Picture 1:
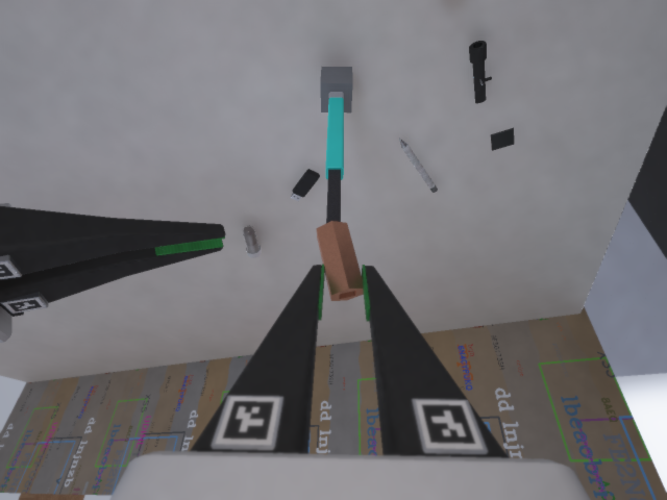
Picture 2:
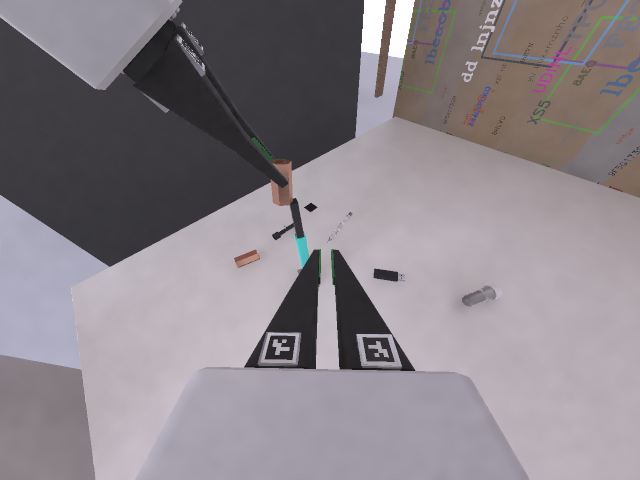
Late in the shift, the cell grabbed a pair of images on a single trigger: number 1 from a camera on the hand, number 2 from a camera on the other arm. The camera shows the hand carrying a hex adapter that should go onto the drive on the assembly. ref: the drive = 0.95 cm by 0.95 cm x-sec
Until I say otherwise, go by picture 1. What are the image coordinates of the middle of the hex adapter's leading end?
(331, 229)
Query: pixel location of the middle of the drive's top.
(333, 235)
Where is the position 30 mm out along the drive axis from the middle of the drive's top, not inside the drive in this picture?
(332, 274)
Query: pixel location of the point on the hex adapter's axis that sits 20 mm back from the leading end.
(338, 258)
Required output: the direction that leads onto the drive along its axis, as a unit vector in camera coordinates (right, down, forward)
[0.02, -0.81, 0.58]
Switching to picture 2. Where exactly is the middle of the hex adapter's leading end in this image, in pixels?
(283, 202)
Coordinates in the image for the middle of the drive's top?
(293, 201)
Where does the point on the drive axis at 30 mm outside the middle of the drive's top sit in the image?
(288, 179)
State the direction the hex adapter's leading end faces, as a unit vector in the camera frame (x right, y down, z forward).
[-0.04, 0.82, 0.57]
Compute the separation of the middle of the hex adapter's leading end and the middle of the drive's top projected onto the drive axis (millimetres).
3.9
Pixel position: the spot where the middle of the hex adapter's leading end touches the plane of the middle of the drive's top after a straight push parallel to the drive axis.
(283, 204)
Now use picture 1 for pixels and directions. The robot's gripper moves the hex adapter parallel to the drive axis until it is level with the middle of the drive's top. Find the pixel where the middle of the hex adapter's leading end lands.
(331, 224)
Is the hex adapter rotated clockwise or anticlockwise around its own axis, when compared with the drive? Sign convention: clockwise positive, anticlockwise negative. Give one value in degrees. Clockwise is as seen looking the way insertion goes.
0
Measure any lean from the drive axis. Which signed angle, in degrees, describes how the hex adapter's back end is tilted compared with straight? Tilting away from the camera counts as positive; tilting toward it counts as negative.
+11°
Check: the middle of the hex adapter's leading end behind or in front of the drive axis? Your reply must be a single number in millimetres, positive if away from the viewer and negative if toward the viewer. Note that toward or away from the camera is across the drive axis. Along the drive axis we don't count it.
-11.3
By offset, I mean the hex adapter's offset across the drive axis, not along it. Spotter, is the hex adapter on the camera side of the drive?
Yes
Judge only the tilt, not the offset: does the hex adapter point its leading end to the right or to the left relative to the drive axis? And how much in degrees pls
14° left
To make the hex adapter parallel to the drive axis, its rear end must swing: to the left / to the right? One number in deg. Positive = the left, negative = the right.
14
